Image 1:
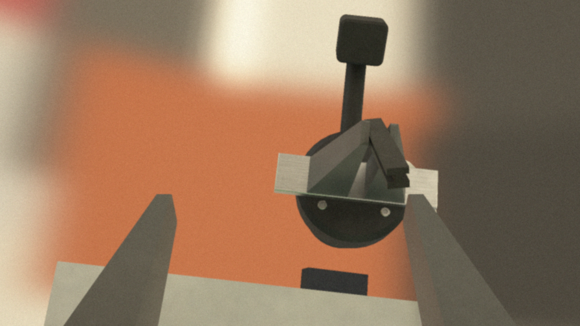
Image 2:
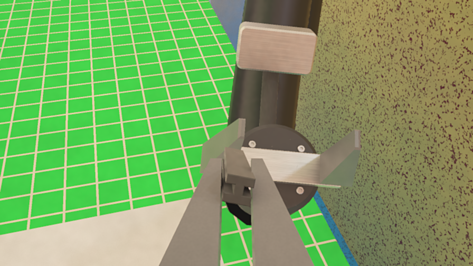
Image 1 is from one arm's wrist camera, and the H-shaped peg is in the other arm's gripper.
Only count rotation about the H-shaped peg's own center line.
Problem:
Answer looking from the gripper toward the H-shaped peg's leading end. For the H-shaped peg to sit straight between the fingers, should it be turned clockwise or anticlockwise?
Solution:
anticlockwise

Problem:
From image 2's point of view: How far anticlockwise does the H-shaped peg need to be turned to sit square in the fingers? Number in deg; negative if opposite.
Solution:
12

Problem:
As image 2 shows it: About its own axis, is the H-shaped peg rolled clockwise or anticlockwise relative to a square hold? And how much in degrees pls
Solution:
12° clockwise

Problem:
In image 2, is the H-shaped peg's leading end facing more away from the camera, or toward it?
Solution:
away

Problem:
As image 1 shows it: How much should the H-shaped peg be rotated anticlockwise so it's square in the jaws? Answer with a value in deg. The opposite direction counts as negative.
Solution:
-12
